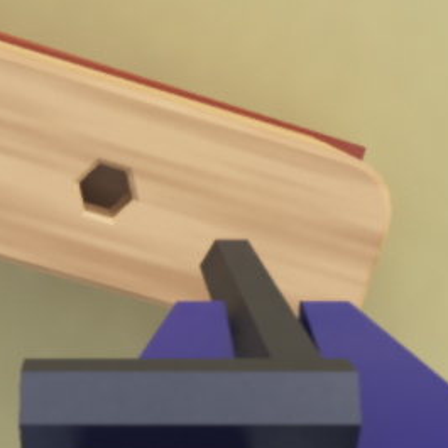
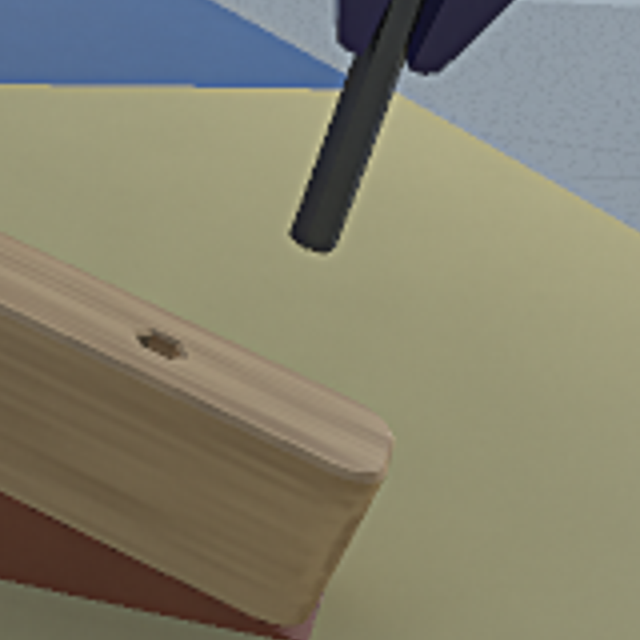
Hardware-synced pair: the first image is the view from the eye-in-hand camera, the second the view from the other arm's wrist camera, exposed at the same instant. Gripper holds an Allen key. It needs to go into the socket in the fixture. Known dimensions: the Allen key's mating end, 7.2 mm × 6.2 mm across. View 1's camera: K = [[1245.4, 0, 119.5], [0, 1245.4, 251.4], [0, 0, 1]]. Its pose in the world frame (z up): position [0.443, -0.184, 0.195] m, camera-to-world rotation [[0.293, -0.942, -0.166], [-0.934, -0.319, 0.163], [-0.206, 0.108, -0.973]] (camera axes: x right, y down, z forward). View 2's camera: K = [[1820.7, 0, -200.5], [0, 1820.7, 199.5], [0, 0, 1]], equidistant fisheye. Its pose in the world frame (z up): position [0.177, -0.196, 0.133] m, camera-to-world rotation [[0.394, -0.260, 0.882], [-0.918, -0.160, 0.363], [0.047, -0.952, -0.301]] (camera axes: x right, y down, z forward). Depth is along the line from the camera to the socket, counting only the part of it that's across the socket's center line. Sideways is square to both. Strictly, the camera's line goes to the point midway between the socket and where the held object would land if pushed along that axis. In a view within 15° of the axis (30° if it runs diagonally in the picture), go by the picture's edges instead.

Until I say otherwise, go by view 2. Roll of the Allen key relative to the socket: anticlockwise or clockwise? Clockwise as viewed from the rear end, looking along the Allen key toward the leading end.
Anticlockwise
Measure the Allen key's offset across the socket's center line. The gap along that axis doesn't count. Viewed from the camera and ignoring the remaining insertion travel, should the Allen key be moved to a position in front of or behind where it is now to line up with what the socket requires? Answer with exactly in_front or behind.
behind
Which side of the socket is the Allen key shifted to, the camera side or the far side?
The camera side, 1 mm.
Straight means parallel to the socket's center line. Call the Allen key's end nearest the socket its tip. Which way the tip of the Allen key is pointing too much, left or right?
It points too much to the right.
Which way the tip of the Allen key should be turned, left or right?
It should be turned to the left.
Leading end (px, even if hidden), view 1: (230, 265)
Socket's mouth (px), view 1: (106, 191)
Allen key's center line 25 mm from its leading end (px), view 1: (254, 313)
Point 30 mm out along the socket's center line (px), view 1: (120, 232)
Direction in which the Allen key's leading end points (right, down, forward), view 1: [0.00, -0.17, 0.99]
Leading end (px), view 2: (311, 244)
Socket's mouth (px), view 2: (161, 343)
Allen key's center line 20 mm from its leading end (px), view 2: (359, 114)
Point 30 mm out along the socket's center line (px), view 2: (240, 163)
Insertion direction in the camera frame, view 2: [-0.30, 0.87, 0.39]
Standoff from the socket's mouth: 24 mm
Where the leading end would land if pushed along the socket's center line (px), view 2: (244, 386)
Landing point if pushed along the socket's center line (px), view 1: (203, 228)
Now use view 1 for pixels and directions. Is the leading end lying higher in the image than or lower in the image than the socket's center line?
Lower
